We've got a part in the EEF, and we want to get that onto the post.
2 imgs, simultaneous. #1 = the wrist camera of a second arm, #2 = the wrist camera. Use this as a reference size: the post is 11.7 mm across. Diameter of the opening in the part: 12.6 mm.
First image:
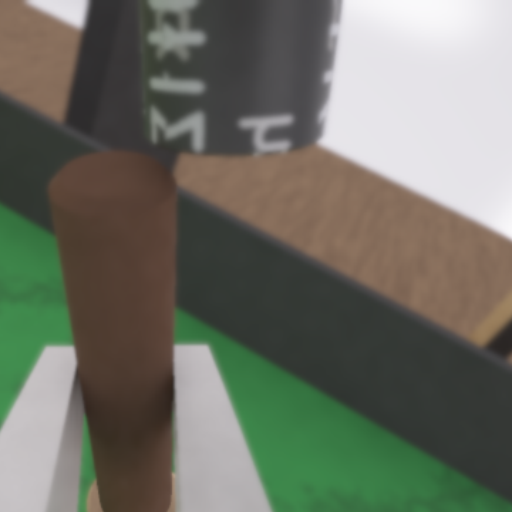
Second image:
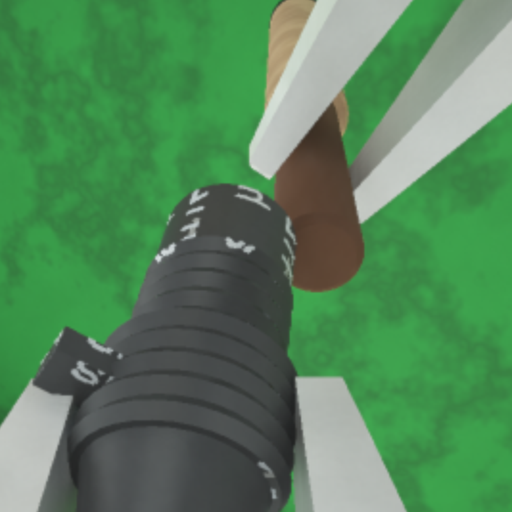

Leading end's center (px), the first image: (232, 135)
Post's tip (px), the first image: (111, 172)
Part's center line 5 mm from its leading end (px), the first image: (235, 74)
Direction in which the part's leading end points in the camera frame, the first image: [0.04, 0.84, 0.54]
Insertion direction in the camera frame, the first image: [0.02, 0.74, 0.67]
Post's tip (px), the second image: (319, 257)
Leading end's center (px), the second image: (231, 239)
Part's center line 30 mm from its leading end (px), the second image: (188, 428)
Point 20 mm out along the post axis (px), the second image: (327, 349)
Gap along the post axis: 2 mm
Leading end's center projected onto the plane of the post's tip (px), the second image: (232, 233)
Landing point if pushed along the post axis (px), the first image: (230, 153)
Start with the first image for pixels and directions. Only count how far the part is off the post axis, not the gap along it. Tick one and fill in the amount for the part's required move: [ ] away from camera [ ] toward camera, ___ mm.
Toward camera, 4 mm
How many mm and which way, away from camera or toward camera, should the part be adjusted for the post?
4 mm toward the camera.
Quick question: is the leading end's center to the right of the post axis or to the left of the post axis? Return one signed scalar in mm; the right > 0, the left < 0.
11
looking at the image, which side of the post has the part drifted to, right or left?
right
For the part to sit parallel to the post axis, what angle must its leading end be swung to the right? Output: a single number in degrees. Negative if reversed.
-1
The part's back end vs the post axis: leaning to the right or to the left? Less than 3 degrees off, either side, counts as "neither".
neither
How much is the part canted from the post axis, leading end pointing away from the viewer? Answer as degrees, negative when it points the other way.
-10
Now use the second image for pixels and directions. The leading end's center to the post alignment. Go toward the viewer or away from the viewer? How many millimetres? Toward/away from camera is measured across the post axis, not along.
Away, 3 mm
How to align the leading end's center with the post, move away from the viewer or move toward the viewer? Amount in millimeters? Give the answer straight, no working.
Away, 3 mm
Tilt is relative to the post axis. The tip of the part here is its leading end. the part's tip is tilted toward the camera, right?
yes
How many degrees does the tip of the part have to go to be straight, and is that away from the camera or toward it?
9°, away from the camera
